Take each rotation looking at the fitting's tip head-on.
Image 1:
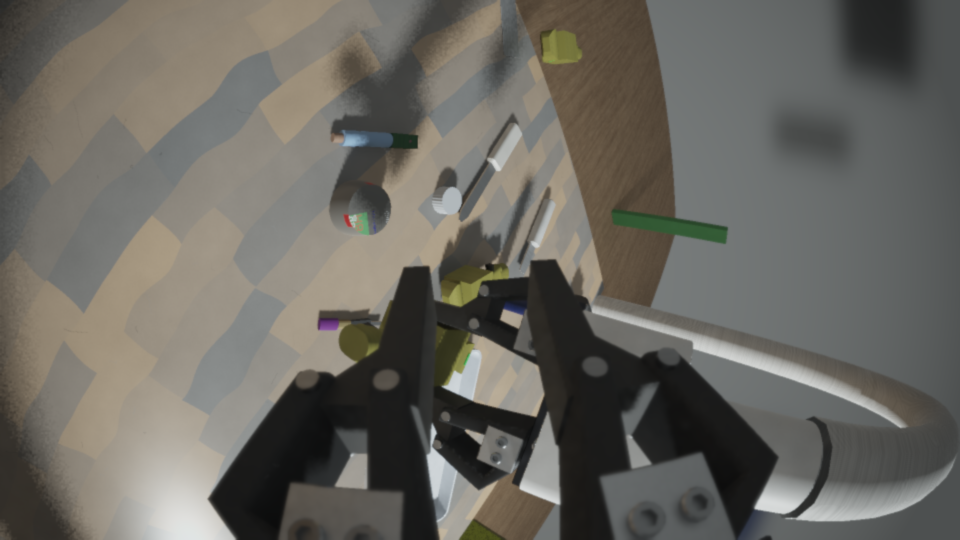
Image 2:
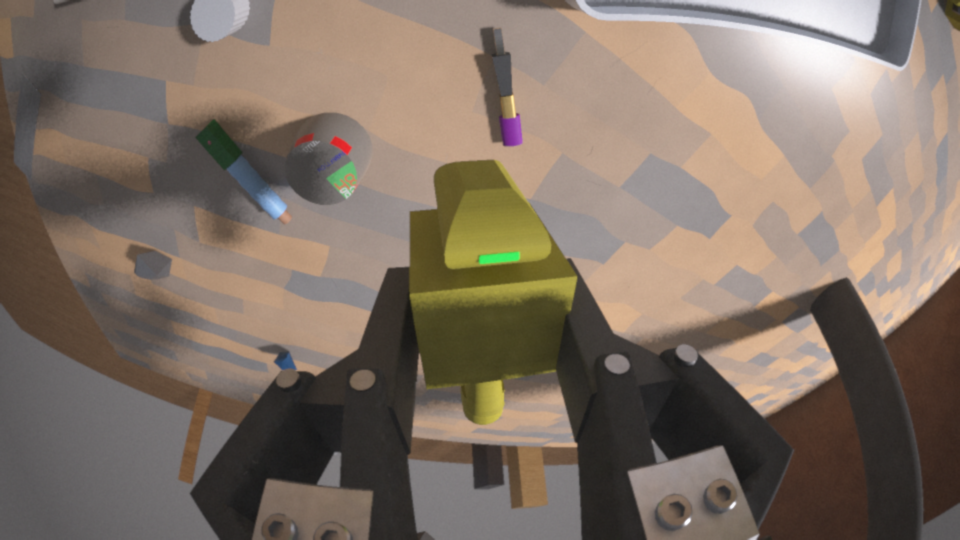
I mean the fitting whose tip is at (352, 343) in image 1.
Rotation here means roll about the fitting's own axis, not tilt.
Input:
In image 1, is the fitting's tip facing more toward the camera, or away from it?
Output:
toward

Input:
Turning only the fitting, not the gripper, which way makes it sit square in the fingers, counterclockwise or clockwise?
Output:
counterclockwise

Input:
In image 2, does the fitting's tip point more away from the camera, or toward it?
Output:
away
